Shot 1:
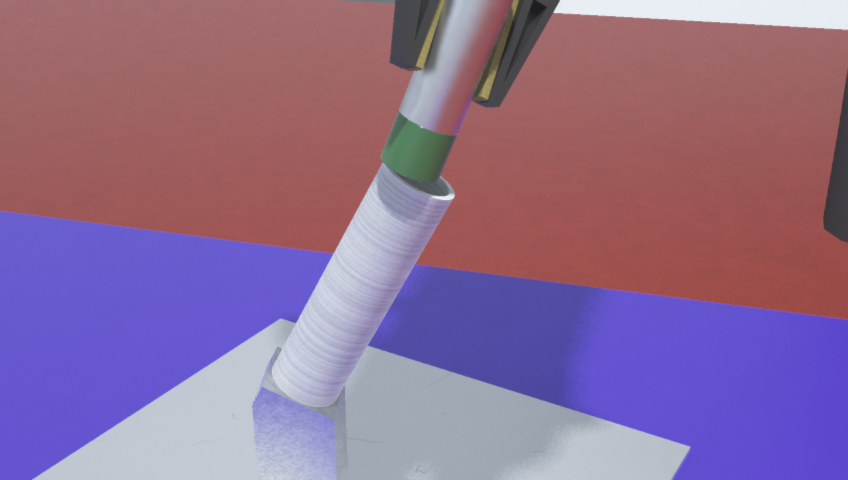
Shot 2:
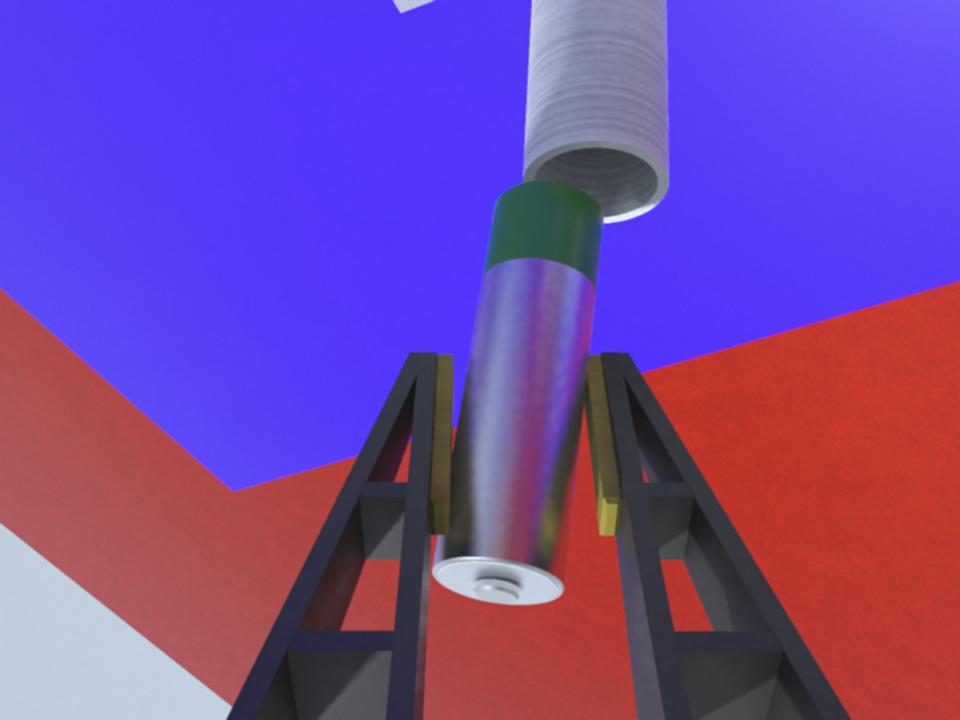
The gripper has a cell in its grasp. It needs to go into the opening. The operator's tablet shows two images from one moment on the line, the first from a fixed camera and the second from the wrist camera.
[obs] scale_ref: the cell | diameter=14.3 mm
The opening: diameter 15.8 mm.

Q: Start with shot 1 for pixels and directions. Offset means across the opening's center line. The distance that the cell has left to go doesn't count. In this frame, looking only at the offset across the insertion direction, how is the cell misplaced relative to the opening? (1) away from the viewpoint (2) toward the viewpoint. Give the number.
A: 2
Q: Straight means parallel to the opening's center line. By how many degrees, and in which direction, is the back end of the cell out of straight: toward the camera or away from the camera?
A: 2°, away from the camera
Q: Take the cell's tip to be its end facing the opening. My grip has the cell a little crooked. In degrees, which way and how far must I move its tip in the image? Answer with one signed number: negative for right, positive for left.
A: 7°
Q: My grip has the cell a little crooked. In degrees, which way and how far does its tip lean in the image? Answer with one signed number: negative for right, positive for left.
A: -7°
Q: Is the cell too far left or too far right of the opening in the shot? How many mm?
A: Left, 3 mm
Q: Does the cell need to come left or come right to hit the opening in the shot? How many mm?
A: Right, 3 mm
